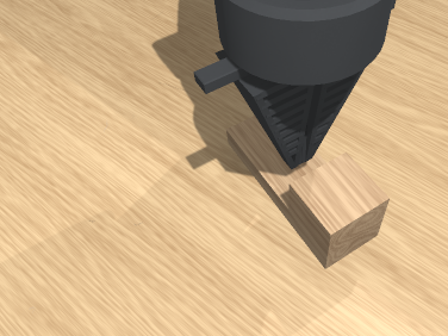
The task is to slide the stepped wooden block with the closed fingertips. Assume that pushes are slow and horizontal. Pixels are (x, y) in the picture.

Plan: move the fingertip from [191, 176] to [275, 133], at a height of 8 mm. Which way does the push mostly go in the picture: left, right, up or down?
right

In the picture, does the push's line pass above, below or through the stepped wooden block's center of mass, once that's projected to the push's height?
Above it

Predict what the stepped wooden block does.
It slides, and turns clockwise by about 30° (seen from above).
